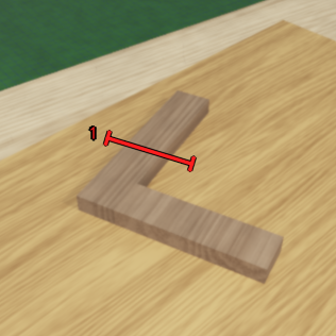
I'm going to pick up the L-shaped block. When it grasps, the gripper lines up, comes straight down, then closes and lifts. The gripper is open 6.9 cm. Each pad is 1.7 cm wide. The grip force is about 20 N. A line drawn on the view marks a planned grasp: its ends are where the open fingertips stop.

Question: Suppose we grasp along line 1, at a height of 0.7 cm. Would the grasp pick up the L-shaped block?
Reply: Yes.
